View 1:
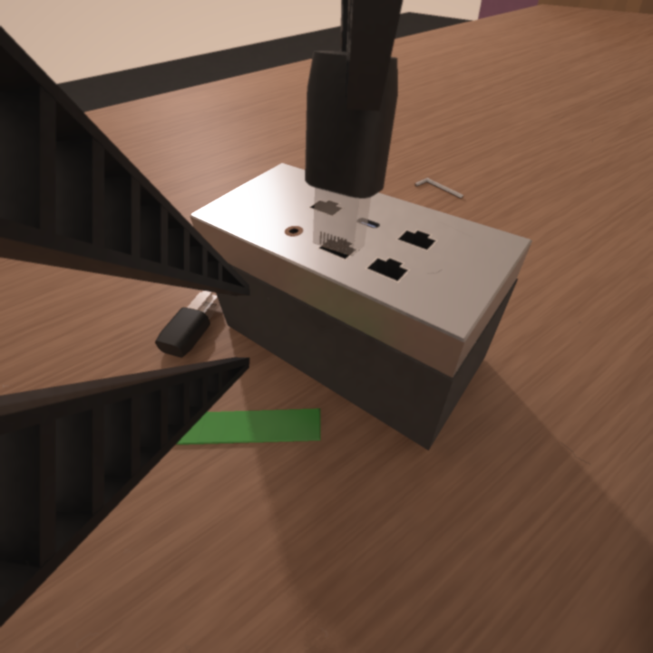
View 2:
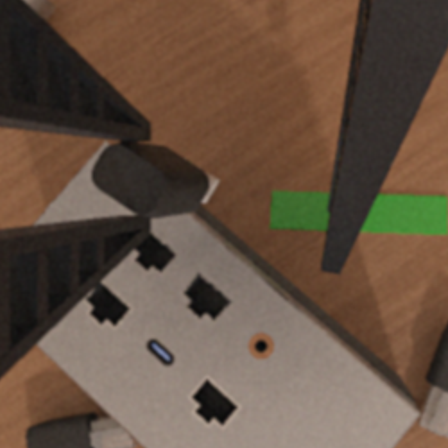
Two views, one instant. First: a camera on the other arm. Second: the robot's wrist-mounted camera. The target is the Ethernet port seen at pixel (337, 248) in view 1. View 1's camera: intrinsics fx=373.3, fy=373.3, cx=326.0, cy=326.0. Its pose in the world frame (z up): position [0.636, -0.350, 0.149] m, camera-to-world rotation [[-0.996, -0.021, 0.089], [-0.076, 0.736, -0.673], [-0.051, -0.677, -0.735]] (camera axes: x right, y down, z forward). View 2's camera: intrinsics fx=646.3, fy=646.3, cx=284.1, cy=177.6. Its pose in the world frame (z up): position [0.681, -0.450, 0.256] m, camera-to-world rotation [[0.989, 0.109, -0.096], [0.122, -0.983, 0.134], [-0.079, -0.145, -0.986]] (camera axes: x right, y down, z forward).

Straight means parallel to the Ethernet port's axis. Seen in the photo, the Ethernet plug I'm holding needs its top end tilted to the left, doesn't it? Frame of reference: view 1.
Yes
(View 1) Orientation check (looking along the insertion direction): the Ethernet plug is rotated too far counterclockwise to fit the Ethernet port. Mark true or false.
True
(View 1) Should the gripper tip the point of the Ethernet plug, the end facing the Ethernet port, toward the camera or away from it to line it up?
Away from it
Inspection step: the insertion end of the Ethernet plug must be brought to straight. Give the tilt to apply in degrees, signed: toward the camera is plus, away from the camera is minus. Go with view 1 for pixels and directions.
-8.5°
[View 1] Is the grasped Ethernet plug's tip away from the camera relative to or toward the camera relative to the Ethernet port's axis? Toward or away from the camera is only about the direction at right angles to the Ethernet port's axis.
toward
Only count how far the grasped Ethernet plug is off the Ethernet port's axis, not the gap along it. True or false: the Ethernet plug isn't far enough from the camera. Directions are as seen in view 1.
True
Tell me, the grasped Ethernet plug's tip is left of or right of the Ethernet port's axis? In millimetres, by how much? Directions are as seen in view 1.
0 mm
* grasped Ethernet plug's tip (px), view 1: (338, 245)
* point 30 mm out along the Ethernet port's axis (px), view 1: (334, 166)
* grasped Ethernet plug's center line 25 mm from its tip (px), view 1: (347, 139)
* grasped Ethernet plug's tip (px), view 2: (194, 179)
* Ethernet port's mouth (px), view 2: (206, 297)
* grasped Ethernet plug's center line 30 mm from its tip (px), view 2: (148, 179)
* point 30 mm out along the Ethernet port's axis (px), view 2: (181, 302)
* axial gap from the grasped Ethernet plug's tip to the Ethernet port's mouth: 23 mm
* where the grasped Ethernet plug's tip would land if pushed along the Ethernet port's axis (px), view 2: (211, 190)
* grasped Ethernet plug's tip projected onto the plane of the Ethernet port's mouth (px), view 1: (340, 309)
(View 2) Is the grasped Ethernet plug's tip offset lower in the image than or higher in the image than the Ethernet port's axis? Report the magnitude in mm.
higher, 31 mm
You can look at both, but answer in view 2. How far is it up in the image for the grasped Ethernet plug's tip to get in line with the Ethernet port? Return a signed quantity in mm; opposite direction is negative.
-31
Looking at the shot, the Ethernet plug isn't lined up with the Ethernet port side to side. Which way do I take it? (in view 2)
Left
